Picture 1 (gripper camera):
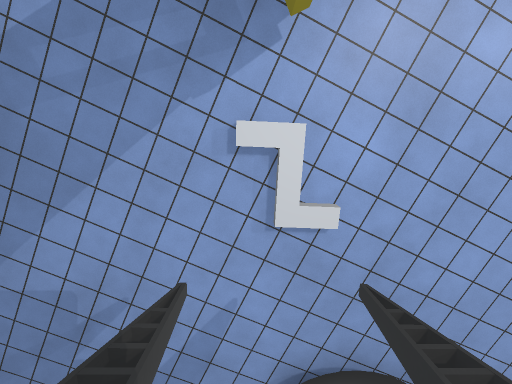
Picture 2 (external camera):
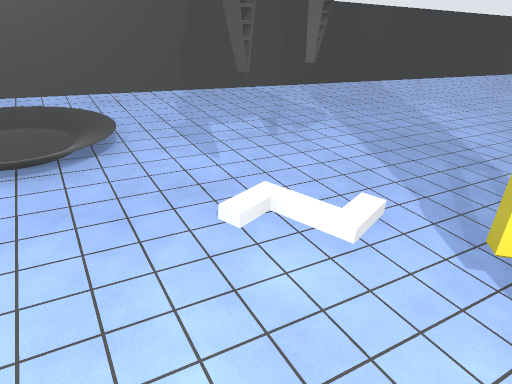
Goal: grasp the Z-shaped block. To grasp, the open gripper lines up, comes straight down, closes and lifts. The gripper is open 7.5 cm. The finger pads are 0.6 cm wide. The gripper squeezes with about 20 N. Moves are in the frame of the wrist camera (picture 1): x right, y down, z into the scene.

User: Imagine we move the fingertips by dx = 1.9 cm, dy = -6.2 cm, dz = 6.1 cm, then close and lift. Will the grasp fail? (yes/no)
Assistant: yes

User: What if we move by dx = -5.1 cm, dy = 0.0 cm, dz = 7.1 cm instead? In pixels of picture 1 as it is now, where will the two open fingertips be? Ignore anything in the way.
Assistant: [146, 248] and [247, 249]

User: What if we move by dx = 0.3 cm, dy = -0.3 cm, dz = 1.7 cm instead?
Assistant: [202, 268] and [348, 269]

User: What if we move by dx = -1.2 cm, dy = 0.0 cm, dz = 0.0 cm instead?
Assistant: [159, 288] and [332, 289]

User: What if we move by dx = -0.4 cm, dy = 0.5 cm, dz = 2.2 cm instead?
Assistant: [191, 280] and [333, 281]

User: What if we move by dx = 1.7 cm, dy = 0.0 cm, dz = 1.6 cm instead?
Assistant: [230, 274] and [378, 276]

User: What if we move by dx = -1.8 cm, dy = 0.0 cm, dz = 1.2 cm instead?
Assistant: [157, 278] and [312, 279]

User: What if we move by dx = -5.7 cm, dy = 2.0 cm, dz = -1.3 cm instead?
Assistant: [24, 356] and [225, 356]
